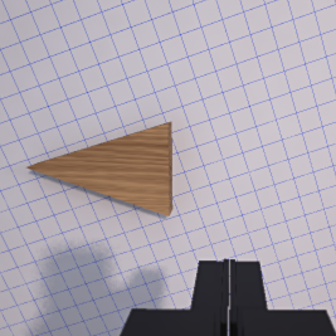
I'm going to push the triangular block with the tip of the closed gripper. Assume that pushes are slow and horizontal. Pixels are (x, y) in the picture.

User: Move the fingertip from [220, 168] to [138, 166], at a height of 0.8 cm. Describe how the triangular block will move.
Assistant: It slides along with almost no turn.
